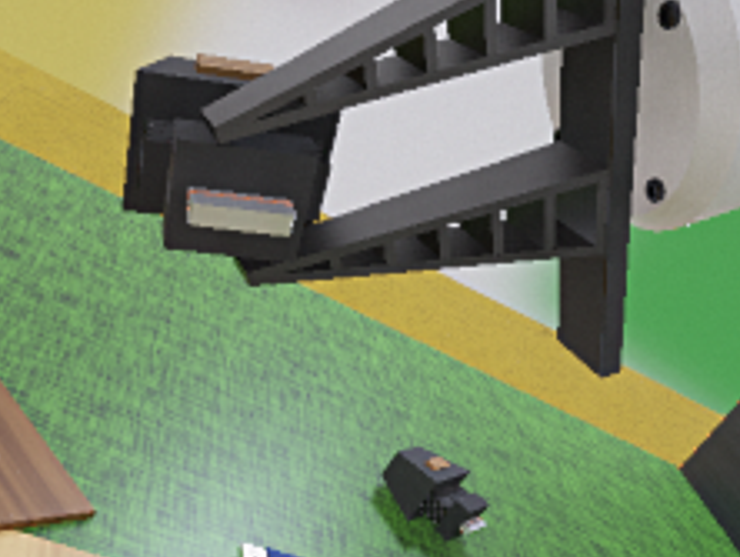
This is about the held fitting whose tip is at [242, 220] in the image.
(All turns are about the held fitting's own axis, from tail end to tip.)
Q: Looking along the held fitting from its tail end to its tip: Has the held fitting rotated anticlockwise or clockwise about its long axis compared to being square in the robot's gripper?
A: Anticlockwise
